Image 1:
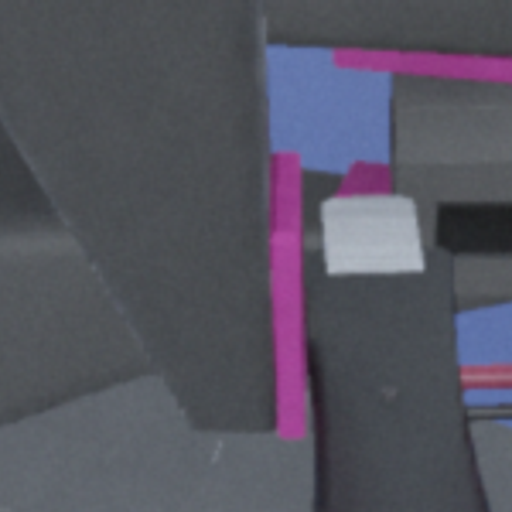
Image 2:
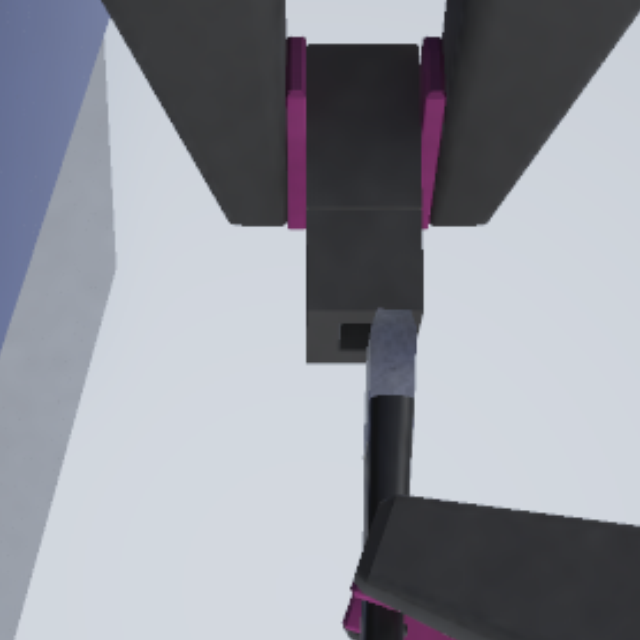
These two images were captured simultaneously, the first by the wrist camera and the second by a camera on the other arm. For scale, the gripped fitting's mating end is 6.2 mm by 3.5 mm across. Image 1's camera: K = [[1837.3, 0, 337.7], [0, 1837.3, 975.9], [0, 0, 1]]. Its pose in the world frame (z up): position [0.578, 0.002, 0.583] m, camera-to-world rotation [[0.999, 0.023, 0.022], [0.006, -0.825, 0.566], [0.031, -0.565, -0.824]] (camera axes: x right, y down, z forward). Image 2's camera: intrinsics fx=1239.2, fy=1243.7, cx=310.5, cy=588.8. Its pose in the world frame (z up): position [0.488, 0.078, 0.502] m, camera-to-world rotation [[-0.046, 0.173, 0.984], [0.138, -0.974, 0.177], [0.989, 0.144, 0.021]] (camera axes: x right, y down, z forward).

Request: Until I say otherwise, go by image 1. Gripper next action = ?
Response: Tilt the gripped fitting's tail end 3° left and 3° closer to the camera, pivoting on its tip. Shift the gripped fitting 8.0 mm right and 2.7 mm farther from the camera. Then guide it straight in.

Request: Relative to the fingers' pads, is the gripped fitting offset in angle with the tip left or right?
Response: left
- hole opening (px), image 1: (482, 230)
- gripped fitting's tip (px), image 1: (365, 214)
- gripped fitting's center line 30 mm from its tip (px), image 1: (395, 469)
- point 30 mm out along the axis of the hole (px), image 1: (508, 464)
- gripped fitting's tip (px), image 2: (391, 319)
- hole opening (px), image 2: (362, 338)
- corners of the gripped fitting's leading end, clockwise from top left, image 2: (377, 308), (410, 310), (405, 329), (374, 328)
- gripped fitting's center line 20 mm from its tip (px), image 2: (383, 568)
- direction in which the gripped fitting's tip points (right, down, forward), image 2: [0.04, -0.99, 0.12]
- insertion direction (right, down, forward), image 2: [0.00, -0.98, 0.17]
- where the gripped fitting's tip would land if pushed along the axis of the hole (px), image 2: (391, 299)
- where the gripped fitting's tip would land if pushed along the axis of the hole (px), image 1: (365, 204)

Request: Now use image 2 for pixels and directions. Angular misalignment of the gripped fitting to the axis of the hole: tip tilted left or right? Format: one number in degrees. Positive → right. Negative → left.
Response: 3

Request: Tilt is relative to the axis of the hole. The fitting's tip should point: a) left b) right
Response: a
